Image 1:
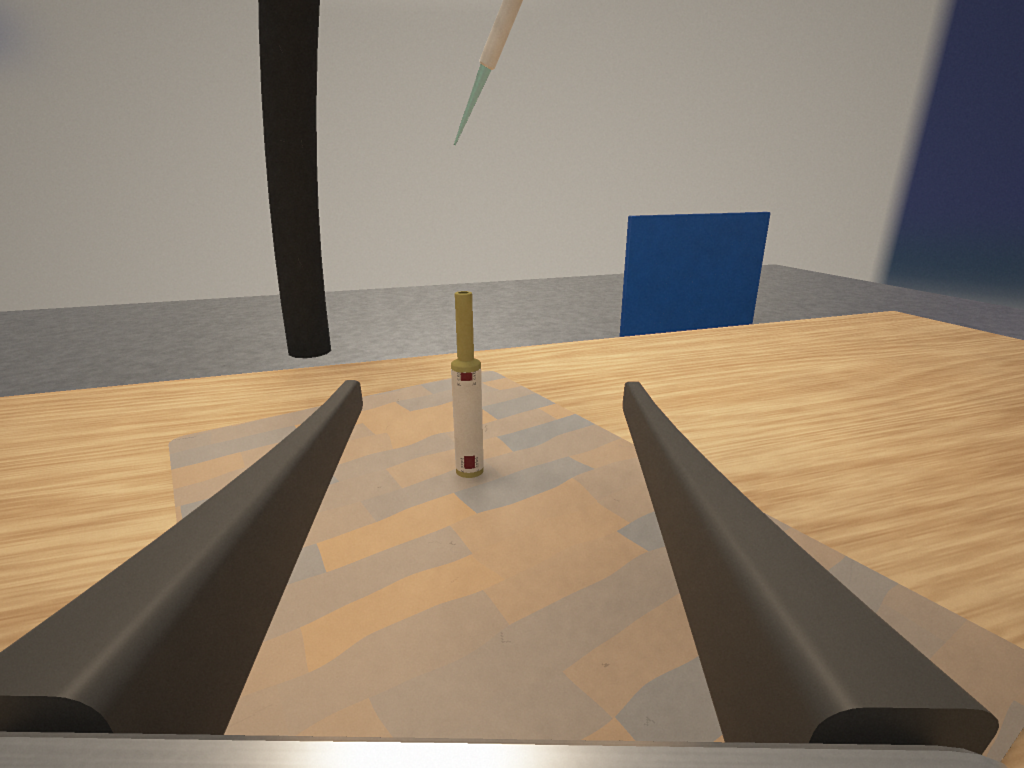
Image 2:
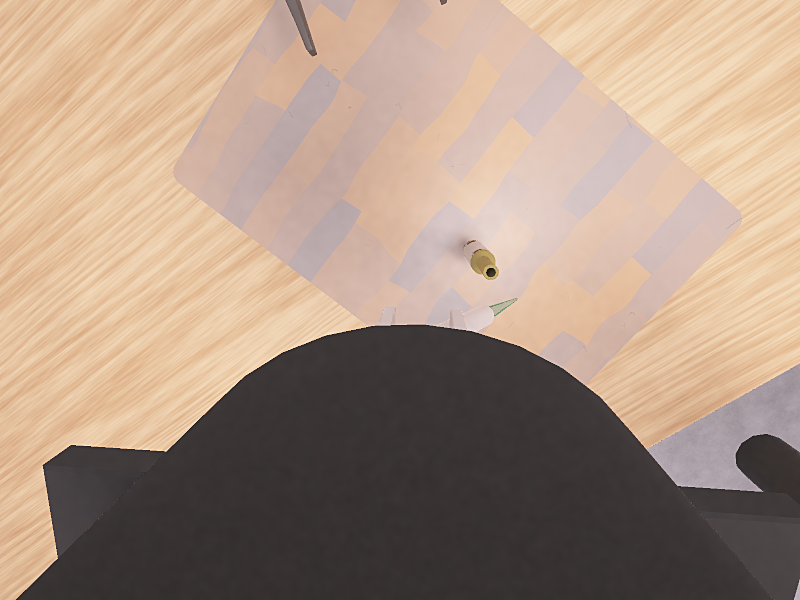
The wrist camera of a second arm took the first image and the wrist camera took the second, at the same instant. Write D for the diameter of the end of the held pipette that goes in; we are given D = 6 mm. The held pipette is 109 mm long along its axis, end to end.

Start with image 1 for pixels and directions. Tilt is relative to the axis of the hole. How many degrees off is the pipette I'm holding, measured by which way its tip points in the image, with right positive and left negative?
-25°

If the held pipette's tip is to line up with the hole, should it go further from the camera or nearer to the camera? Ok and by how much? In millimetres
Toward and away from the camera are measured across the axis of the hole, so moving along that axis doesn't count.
0 mm

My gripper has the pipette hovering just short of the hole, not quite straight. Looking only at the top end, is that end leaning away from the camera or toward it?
Toward the camera.

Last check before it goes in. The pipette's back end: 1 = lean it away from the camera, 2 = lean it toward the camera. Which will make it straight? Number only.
1
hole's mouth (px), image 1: (463, 292)
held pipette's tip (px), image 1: (454, 144)
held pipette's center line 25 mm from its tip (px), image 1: (473, 97)
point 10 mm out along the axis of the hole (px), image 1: (462, 275)
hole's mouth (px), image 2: (491, 272)
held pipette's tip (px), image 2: (516, 299)
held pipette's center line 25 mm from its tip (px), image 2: (498, 308)
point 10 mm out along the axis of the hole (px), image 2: (493, 275)
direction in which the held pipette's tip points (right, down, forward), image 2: [0.54, -0.16, 0.83]
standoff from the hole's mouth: 81 mm
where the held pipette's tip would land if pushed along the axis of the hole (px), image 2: (493, 271)
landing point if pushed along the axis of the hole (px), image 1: (460, 292)
